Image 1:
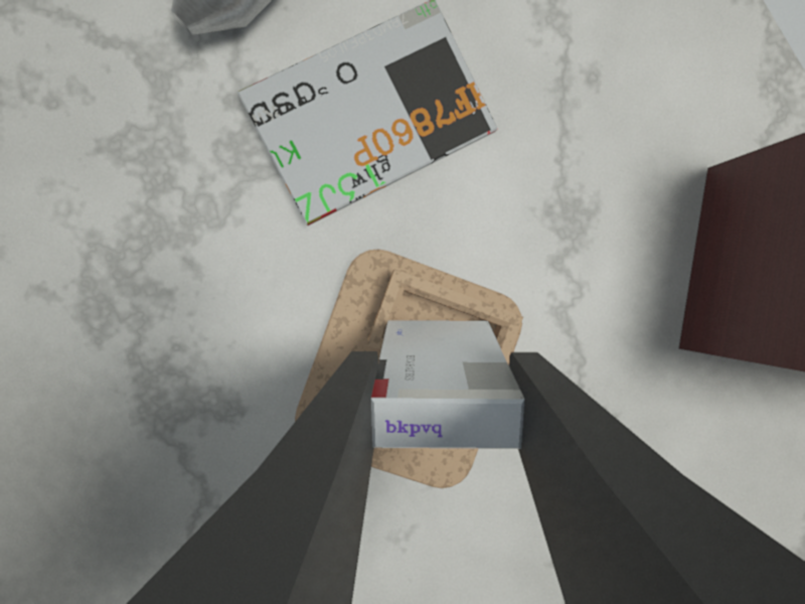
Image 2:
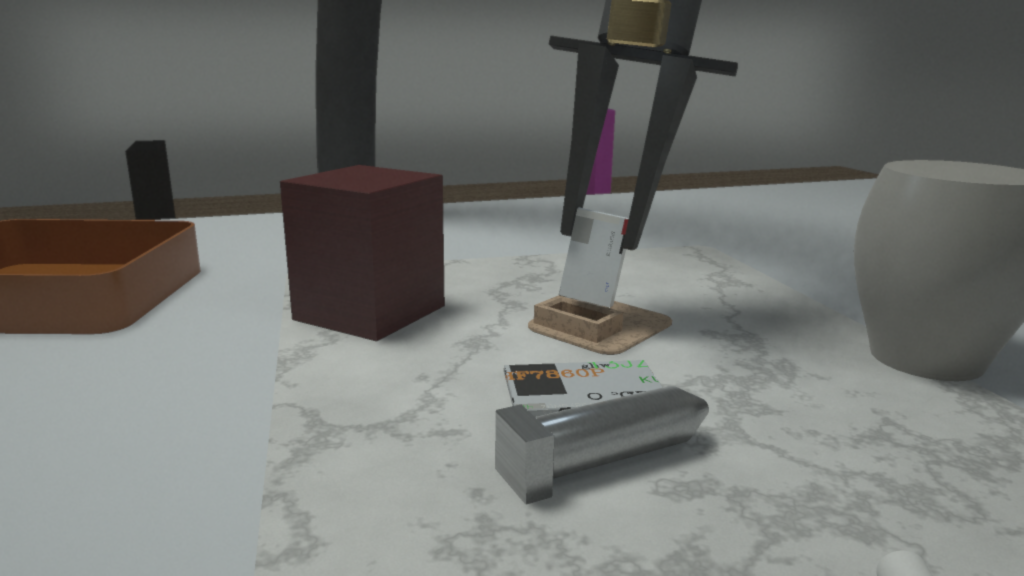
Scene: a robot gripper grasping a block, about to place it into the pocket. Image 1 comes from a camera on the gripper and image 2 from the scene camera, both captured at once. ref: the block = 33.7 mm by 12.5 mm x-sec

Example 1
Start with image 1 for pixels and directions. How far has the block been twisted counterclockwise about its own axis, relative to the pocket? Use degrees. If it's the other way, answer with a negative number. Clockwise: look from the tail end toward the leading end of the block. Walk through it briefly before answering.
Across its leading end, its midline runs from (390, 337) to (484, 337)
Matched to the pocket, that would run from (393, 321) to (480, 353)
So it's rolled about 21° counterclockwise
Answer: 21
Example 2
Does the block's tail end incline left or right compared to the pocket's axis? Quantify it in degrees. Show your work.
Leading end at (437, 337)
50 mm back along its center line: (445, 409)
If it were straight, that would be at (471, 358)
The difference has a component of 24.0 px left
At about 4.18 px/mm, that's 24.0 / 4.18 = 5.7 mm
Its tail end leans asin(5.7 / 50) = 7° that way, so its leading end points right
Answer: 7° left
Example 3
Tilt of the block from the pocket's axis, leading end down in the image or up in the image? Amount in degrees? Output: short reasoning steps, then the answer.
Leading end at (437, 337)
50 mm back along its center line: (445, 409)
If it were straight, that would be at (471, 358)
The difference has a component of 51.7 px down in the image
At about 4.21 px/mm, that's 51.7 / 4.21 = 12.3 mm
Its tail end leans asin(12.3 / 50) = 14° that way, so its leading end points up in the image
Answer: 14° up
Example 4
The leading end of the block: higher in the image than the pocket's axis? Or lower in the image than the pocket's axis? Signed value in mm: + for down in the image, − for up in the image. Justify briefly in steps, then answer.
Leading end at (437, 337), pocket at (446, 330)
Gap along the axis ≈ 4.8 mm
Pushed straight in, it lands at (435, 336)
Its miss has a component of 5.3 px down in the image
Scale that way ≈ 2.8 px/mm
Offset = 5.3 / 2.8 = 1.9 mm
Answer: 1.9
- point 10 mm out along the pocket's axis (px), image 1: (451, 333)
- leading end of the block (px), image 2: (585, 301)
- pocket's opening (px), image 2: (578, 308)
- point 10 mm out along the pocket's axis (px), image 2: (578, 293)
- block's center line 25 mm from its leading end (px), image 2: (594, 263)
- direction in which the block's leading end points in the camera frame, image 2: [-0.21, 0.97, 0.13]
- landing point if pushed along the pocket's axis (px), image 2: (585, 308)
